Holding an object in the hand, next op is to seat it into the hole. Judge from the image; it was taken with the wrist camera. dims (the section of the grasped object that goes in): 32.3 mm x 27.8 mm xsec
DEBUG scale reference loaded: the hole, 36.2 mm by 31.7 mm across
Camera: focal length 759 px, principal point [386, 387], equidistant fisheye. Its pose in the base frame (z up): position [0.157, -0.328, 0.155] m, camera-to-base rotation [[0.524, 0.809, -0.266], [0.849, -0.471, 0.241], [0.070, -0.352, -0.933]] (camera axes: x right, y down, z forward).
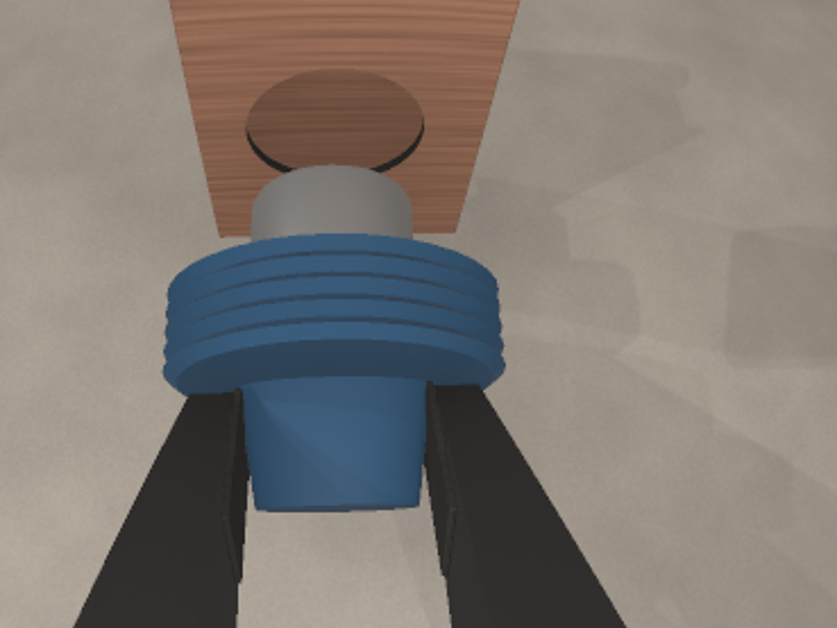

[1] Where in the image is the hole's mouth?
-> [335, 130]
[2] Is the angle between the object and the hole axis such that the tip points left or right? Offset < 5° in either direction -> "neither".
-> neither
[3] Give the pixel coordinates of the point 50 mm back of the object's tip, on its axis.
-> [336, 493]
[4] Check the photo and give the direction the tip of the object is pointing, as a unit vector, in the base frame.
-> [-0.87, 0.49, 0.07]
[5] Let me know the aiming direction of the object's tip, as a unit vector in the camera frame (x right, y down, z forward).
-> [-0.04, -0.96, 0.28]
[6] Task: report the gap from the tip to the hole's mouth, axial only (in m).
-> 0.0126 m
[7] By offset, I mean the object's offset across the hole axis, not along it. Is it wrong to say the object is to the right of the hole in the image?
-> Yes
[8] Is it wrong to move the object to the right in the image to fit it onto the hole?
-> No
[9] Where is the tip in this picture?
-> [331, 205]
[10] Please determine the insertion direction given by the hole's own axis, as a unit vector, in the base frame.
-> [-0.88, 0.48, 0.00]
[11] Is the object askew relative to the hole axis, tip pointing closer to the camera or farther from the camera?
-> closer
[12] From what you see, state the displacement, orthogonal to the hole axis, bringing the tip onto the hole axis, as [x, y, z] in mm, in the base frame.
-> [0.4, 0.7, 5.7]
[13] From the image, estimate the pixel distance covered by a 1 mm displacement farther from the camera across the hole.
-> 3.6
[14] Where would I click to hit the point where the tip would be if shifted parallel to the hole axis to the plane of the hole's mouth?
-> [330, 150]
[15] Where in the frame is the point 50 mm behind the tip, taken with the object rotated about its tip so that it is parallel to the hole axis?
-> [340, 488]
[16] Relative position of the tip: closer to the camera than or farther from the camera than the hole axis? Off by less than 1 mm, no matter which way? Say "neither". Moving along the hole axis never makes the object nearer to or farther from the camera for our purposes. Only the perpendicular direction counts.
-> farther
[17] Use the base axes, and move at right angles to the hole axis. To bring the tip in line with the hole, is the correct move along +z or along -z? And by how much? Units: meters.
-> +z, 0.0057 m
